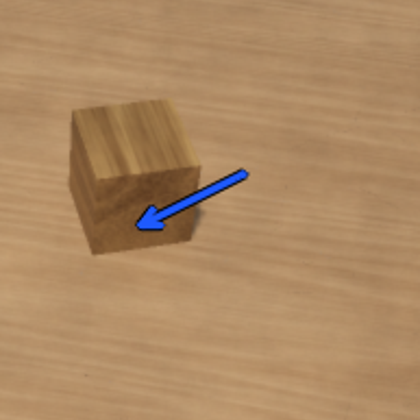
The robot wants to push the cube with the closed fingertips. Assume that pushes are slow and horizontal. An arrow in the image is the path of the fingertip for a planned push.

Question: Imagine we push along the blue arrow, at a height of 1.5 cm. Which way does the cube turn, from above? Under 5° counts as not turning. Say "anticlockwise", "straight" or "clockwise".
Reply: clockwise

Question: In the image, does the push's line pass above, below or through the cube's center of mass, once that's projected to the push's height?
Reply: Below it
